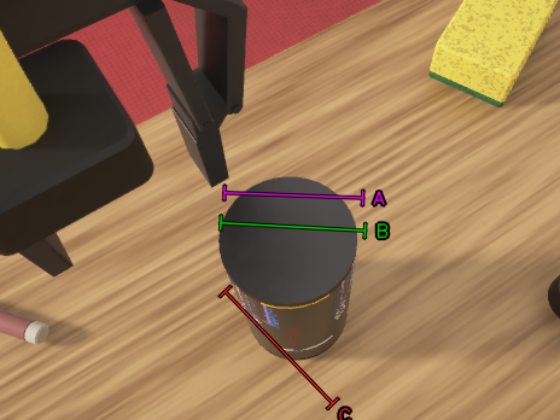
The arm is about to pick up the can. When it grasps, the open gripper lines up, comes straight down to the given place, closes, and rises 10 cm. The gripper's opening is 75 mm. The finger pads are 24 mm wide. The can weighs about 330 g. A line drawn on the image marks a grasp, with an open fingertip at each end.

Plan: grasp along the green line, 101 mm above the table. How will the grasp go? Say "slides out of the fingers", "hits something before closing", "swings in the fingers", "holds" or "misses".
holds
